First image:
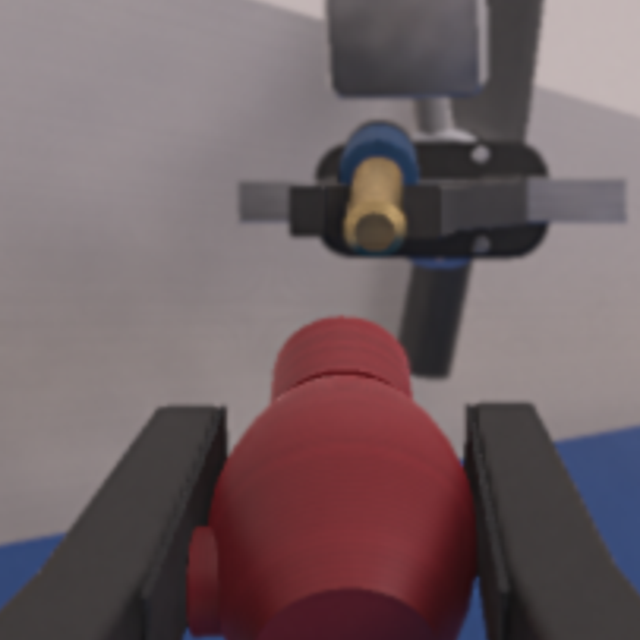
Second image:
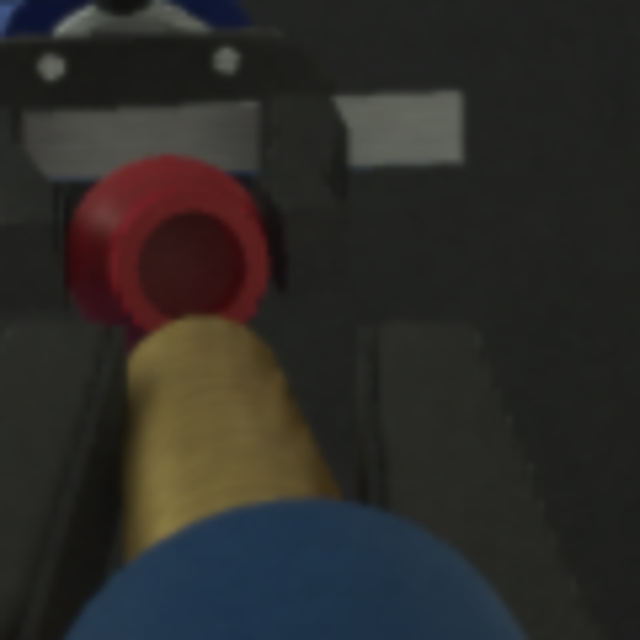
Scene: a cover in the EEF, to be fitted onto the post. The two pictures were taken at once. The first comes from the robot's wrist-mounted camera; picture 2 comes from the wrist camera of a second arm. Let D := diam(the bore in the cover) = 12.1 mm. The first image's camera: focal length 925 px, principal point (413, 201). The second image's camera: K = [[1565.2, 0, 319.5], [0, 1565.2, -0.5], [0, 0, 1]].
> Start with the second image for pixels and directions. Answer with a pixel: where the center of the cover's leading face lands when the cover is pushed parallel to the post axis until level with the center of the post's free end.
(246, 429)
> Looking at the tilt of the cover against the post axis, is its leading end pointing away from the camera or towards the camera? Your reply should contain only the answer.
Towards
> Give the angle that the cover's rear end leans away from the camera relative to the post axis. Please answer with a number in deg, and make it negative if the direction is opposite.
7
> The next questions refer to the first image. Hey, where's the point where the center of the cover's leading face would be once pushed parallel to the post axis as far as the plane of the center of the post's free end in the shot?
(357, 246)
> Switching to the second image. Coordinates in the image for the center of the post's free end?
(199, 393)
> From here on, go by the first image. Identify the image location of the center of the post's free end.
(374, 231)
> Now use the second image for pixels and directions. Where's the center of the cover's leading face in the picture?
(192, 266)
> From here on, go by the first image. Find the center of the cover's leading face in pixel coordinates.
(341, 375)
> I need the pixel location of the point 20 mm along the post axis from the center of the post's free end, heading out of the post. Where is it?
(373, 261)
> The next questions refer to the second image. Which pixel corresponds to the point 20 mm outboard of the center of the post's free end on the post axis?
(183, 328)
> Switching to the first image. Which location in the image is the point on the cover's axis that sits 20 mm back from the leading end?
(342, 475)
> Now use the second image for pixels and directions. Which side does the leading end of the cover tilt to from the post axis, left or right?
Right
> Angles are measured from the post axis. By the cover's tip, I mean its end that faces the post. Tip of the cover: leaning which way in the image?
Right
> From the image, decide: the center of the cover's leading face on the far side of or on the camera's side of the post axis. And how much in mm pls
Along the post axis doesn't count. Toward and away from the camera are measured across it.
4 mm to the far side
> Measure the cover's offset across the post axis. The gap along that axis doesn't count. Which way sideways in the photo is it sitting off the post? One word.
right
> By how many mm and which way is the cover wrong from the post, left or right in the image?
2 mm right
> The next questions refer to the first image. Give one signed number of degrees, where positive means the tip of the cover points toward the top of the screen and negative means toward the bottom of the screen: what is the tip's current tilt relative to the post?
8
